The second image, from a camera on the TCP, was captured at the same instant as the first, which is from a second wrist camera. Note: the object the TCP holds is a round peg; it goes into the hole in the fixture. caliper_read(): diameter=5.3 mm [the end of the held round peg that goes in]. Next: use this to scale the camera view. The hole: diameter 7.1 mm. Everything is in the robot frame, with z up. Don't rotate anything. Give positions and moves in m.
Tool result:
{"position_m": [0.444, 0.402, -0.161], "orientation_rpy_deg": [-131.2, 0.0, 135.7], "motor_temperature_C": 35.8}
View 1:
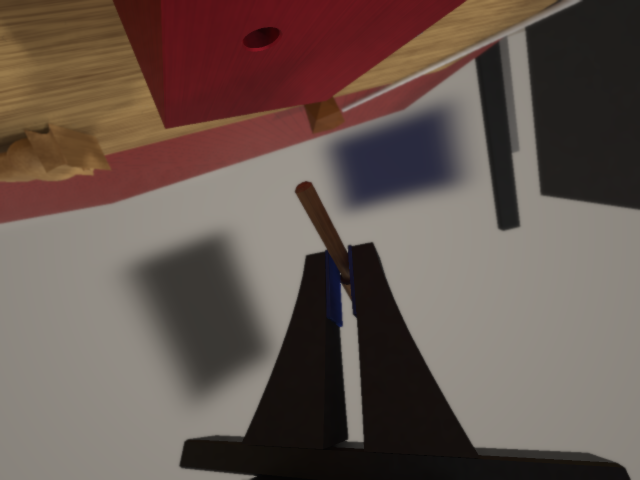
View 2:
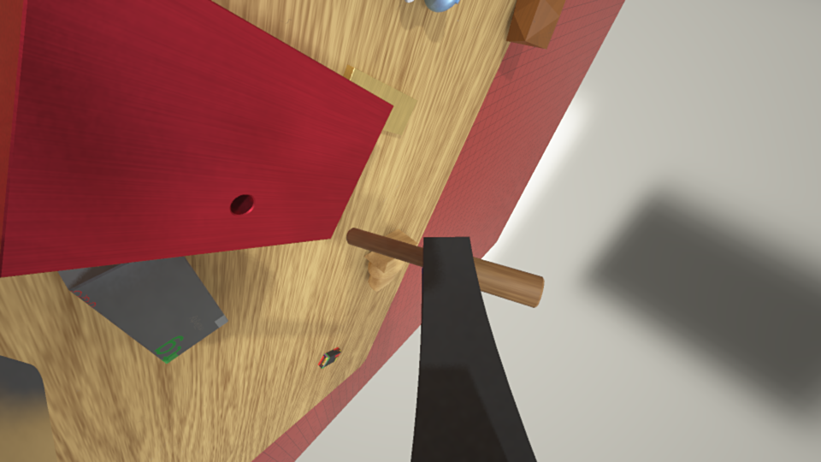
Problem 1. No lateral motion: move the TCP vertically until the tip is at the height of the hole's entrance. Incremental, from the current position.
[0.000, 0.000, -0.028]
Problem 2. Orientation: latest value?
[-131.2, 0.0, 135.7]
